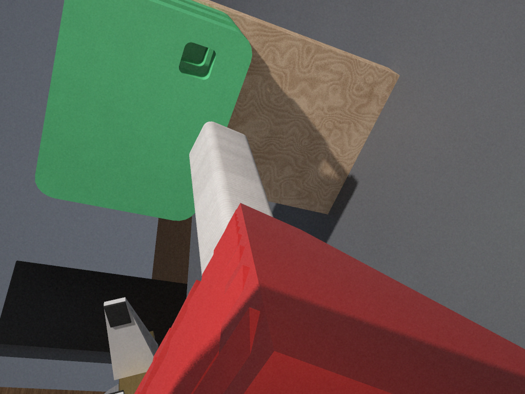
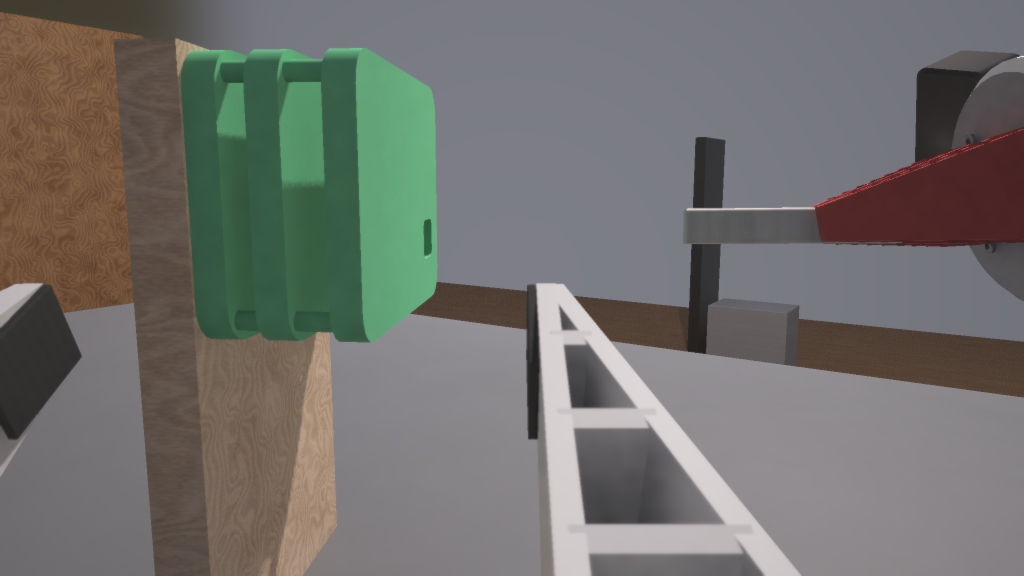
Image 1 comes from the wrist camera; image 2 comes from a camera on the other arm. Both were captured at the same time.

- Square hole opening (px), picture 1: [197, 61]
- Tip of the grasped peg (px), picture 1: [218, 147]
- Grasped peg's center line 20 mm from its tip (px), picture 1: [228, 195]
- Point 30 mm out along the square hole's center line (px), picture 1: [206, 86]
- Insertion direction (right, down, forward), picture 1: [-0.21, -0.53, 0.82]
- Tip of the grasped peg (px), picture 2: [684, 226]
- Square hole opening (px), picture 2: [427, 238]
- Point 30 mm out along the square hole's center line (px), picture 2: [517, 239]
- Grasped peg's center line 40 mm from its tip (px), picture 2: [813, 225]
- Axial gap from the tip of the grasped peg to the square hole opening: 85 mm
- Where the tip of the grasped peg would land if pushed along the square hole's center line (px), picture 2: [429, 224]
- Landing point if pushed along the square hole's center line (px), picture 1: [188, 51]
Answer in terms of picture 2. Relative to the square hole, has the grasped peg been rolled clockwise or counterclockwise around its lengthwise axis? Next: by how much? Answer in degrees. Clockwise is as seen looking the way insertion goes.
Clockwise, 7 deg
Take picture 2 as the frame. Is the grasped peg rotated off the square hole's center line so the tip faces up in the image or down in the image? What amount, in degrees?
Down, 1 deg
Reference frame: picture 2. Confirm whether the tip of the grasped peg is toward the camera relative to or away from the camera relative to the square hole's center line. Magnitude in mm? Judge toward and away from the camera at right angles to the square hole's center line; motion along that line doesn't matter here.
Away, 2 mm
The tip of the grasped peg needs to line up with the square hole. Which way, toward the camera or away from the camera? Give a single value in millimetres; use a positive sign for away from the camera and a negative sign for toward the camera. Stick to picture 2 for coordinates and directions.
-2
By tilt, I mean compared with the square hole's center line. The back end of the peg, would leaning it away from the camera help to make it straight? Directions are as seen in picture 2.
Yes
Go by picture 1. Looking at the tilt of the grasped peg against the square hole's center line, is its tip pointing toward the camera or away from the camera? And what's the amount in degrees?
Toward, 2 deg
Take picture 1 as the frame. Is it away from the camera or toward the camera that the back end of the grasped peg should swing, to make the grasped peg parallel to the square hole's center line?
Toward
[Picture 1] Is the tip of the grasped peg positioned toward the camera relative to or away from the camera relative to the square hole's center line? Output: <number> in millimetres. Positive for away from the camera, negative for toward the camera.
-5
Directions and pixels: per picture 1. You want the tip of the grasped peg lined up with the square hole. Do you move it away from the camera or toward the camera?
Away
